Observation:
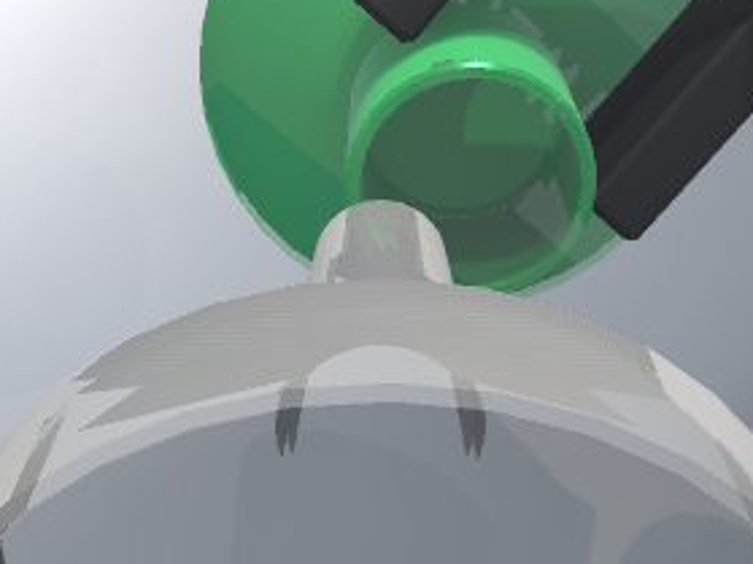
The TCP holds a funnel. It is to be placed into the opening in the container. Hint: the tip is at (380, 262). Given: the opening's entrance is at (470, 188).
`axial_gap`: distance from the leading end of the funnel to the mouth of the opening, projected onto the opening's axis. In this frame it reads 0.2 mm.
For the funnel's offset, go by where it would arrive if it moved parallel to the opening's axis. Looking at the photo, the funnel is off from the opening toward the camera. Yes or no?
No
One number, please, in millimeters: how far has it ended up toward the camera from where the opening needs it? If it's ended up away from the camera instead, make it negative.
-6 mm
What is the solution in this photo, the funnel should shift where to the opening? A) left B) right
B
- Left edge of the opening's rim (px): (360, 197)
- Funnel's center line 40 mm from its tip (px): (380, 504)
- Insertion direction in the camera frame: [0.00, -0.48, 0.88]
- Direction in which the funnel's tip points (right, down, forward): [0.00, -0.48, 0.88]
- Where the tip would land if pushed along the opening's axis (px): (380, 262)
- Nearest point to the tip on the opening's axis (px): (470, 189)
